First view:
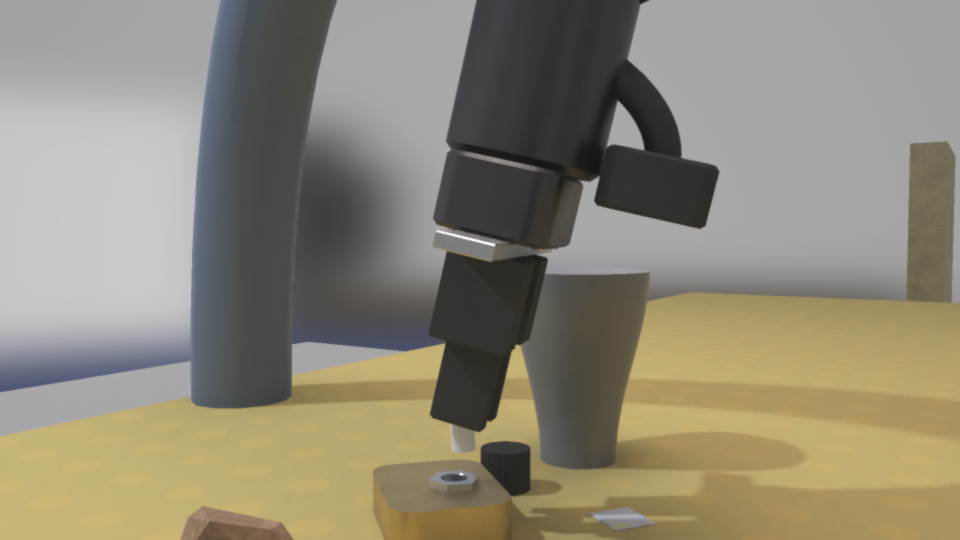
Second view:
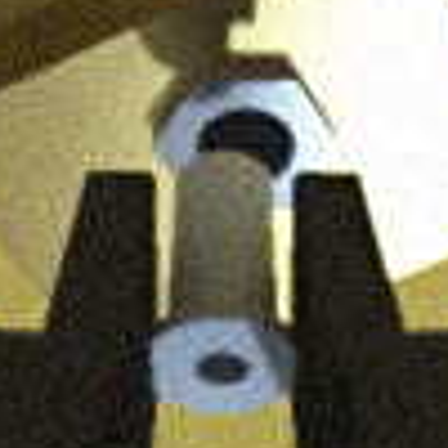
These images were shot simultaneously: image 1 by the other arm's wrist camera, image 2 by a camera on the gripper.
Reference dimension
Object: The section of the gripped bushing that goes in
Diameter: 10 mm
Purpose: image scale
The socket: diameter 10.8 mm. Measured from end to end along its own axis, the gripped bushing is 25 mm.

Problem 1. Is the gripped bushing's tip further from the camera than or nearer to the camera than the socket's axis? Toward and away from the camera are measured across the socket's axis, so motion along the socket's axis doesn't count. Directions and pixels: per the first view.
Further
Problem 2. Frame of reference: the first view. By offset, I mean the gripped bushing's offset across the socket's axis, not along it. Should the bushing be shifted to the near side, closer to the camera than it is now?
Yes
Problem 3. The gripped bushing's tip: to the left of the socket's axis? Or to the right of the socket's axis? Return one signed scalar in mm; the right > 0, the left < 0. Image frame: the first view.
3.9
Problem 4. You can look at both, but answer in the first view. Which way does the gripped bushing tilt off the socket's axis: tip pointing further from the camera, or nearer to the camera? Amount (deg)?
Nearer, 1°
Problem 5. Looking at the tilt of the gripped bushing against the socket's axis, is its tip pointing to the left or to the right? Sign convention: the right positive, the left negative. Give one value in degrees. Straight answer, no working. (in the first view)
3
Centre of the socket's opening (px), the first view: [454, 477]
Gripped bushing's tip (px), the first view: [463, 449]
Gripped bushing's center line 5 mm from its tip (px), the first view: [463, 437]
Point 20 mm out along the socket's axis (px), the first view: [454, 429]
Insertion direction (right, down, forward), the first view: [0.00, 1.00, 0.05]
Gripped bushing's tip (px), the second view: [223, 187]
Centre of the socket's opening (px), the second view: [245, 148]
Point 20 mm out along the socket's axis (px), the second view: [249, 267]
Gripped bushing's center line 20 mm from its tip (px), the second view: [222, 330]
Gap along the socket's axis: 11.2 mm
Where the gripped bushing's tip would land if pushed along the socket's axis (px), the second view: [223, 125]
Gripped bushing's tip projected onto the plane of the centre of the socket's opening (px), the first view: [463, 476]
